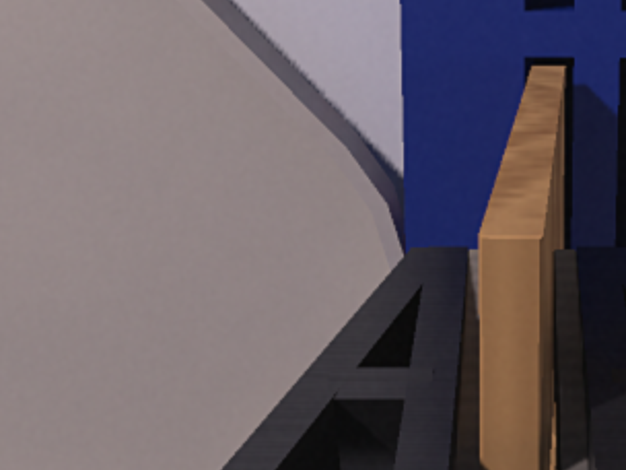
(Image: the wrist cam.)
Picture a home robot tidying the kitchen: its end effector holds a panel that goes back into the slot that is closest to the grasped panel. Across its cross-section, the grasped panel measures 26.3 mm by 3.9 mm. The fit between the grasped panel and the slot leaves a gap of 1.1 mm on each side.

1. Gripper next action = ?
It's lined up and straight, so guide it straight in.
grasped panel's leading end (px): (547, 173)
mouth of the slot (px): (548, 172)
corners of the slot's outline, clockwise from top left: (523, 56), (574, 57), (571, 282), (523, 281)
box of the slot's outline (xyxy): [523, 56, 574, 282]
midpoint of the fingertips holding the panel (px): (522, 286)
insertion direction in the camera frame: [0.08, -0.26, 0.96]
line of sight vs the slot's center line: 13 degrees
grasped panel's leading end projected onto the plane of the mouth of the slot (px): (548, 169)
